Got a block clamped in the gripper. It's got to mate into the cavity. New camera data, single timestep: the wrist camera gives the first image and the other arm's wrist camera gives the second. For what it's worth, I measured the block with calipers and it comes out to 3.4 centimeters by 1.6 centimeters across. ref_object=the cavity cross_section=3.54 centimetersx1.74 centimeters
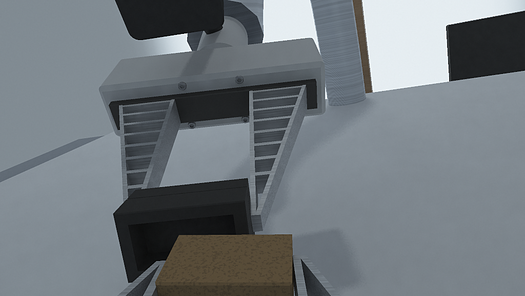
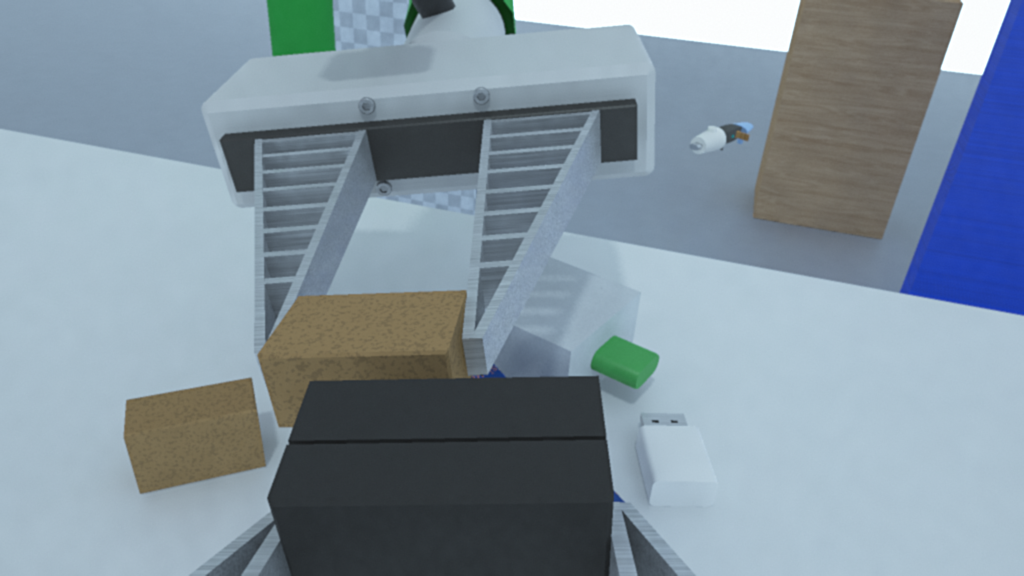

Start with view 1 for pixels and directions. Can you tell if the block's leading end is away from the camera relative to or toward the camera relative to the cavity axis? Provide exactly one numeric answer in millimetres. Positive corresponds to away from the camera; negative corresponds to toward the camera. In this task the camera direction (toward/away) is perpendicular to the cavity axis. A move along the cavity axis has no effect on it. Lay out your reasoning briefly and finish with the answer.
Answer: View 1: leading end at (237,256), cavity at (184,243)
View 2: leading end at (358,392), cavity at (459,438)
Let g be the gap along the axis, d the offset away from view 1's camera, and s the offset to the right in view 1
s ≈ 17.3 mm
In view 1 it looks -2.0 mm out along the axis: 0.5 g + 0.86 d - 0.11 s = -2.0
In view 2 it looks 6.4 mm out along the axis: 0.71 g - 0.61 d - 0.36 s = 6.4
Solving: g = 11.8 mm, d = -7.0 mm
Final answer: -7.0
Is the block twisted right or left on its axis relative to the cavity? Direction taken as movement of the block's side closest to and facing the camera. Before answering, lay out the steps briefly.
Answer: Across its leading end, its midline runs from (184,256) to (291,256)
Matched to the cavity, that would run from (184,259) to (290,253)
So it's rolled about 3° right
Final answer: right
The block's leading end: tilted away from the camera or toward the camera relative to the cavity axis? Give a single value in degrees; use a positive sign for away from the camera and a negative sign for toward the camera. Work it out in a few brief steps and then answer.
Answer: Leading end at (237,256)
10 mm back along its center line: (232,278)
If it were straight, that would be at (234,275)
The difference has a component of 3.5 px away from the camera
At about 3.18 px/mm, that's 3.5 / 3.18 = 1.1 mm
Its tail end leans asin(1.1 / 10) = 6° that way, so its leading end points toward the camera
Final answer: -6
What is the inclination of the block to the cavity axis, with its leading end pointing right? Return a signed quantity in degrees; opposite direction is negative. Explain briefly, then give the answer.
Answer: Leading end at (237,256)
10 mm back along its center line: (232,278)
If it were straight, that would be at (234,275)
The difference has a component of 1.3 px left
At about 3.56 px/mm, that's 1.3 / 3.56 = 0.4 mm
Its tail end leans asin(0.4 / 10) = 2° that way, so its leading end points right
Final answer: 2
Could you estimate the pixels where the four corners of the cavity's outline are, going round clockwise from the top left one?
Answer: (127,225), (233,214), (239,261), (137,271)
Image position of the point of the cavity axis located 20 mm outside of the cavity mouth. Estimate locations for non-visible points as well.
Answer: (170,277)
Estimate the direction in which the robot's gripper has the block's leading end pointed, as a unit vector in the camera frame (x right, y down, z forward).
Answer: [0.07, -0.33, 0.94]
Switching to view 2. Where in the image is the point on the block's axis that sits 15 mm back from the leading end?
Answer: (379,346)
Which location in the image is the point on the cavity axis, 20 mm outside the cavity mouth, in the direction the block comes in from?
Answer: (467,360)
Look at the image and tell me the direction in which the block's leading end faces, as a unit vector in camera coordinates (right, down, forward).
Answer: [-0.09, 0.47, -0.88]
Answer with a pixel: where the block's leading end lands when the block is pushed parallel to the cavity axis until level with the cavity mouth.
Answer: (345,440)
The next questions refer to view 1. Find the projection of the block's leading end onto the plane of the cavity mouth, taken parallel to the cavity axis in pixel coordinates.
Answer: (239,238)
